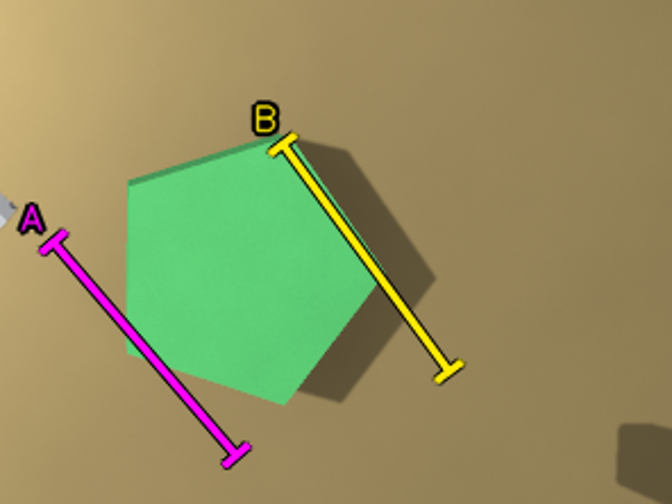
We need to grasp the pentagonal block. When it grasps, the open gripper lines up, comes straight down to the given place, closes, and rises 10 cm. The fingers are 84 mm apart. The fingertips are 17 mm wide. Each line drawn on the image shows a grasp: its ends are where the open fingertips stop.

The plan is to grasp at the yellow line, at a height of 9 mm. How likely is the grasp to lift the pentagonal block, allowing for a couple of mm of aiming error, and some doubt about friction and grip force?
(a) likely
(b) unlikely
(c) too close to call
b
